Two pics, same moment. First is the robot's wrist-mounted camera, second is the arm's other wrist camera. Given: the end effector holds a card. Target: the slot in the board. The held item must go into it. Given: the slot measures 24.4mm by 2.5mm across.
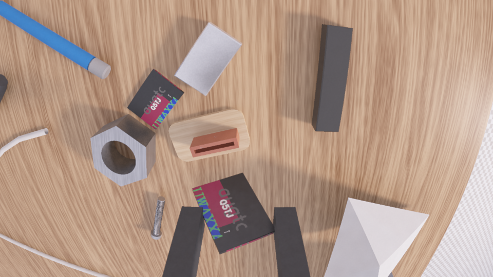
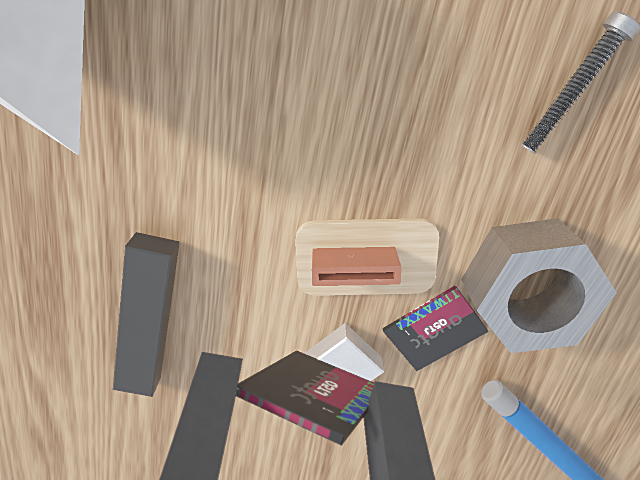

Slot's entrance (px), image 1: [213, 147]
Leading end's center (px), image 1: [217, 181]
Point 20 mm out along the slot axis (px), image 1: [209, 165]
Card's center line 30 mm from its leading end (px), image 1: [246, 238]
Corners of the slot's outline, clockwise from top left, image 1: [193, 150], [233, 141], [234, 145], [195, 153]
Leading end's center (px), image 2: [337, 371]
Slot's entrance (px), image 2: [356, 276]
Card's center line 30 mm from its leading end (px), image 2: [289, 411]
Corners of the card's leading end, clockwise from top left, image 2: [296, 350], [383, 386], [381, 394], [294, 357]
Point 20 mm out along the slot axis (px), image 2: [361, 311]
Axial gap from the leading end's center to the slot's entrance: 42 mm
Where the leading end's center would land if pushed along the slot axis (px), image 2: [333, 285]
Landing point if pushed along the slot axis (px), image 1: [224, 139]
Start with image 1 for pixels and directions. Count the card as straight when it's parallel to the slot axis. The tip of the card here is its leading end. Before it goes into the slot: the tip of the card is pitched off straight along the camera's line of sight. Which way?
Toward the lens
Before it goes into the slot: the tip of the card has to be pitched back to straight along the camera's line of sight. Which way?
Away from the lens
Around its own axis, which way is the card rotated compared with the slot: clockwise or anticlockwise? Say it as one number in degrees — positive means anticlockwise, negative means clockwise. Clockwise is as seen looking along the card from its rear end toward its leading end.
-14
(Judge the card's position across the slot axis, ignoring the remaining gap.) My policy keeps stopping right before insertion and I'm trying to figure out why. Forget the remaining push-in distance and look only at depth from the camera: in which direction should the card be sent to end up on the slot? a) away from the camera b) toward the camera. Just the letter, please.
a
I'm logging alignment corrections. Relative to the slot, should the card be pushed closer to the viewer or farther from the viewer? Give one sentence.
It should be pushed farther from the viewer.
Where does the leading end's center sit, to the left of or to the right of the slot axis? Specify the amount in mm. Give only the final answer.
Right, 5 mm
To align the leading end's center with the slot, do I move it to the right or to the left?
Left
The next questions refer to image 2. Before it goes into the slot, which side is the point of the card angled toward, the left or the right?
It's angled toward the right.
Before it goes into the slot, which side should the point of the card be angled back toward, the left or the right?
It should be angled back toward the left.
